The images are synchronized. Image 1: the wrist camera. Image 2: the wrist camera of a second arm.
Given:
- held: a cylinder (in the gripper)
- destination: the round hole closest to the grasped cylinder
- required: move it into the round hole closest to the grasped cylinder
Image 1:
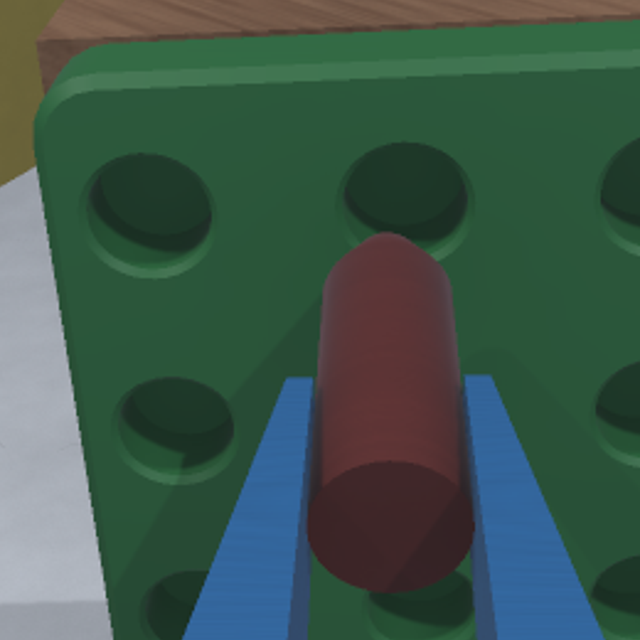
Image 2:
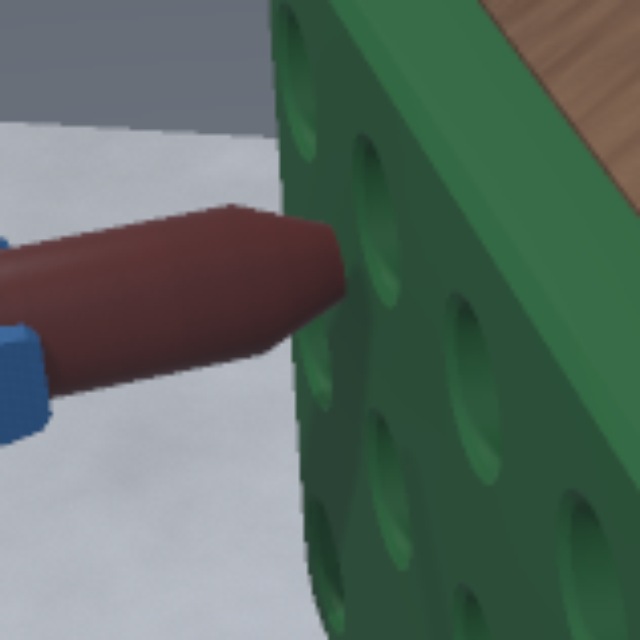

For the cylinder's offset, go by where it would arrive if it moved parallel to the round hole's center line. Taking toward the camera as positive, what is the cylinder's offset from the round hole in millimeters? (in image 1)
-6.1 mm

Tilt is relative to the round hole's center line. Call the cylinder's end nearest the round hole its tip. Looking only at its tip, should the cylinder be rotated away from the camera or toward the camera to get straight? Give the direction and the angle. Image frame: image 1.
Away from the camera, 1.8°

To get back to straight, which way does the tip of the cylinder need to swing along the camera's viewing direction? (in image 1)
Away from the camera

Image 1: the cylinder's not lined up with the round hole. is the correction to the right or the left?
to the right

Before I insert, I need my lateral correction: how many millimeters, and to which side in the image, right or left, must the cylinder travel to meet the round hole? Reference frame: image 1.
2.8 mm, right
